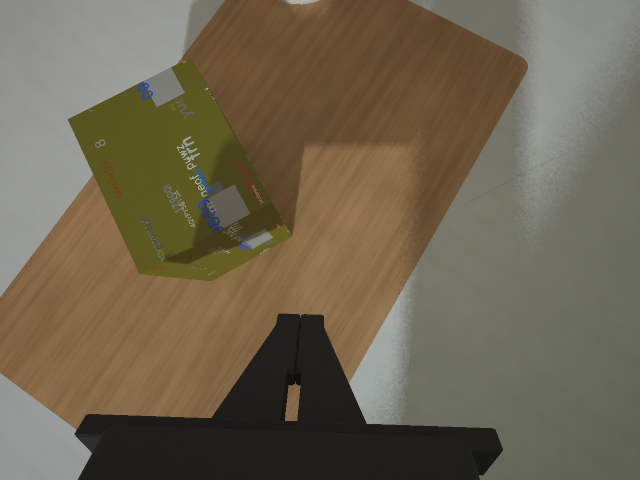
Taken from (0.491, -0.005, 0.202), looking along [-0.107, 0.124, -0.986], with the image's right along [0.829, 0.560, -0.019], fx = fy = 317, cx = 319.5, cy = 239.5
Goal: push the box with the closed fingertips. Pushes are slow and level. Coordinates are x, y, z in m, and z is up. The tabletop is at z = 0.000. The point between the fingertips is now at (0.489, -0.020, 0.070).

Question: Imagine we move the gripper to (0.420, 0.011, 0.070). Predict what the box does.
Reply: It slides, and turns counterclockwise by about 10° (seen from above).

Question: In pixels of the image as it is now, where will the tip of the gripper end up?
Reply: (213, 169)

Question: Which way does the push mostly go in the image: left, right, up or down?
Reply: up

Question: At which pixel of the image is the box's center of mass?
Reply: (203, 189)

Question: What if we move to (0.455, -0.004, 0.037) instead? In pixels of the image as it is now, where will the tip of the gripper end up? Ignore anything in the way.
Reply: (270, 250)

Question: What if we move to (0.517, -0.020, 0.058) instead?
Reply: (356, 355)
